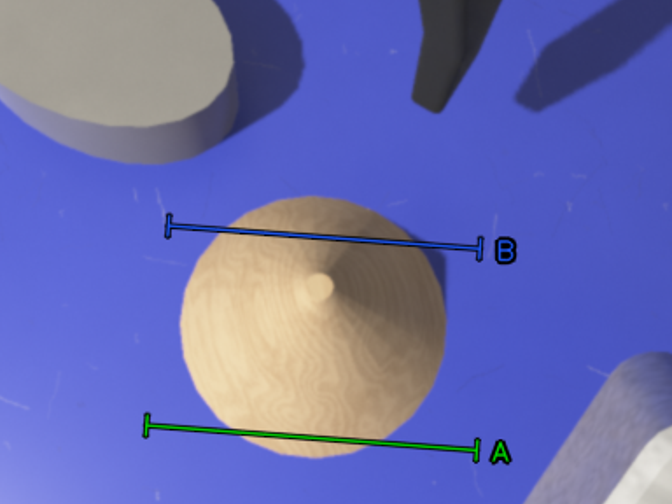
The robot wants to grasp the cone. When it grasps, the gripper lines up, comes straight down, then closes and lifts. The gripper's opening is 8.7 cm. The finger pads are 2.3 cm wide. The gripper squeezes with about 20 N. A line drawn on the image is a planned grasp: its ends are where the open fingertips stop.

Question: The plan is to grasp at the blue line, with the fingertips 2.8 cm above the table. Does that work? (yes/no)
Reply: no
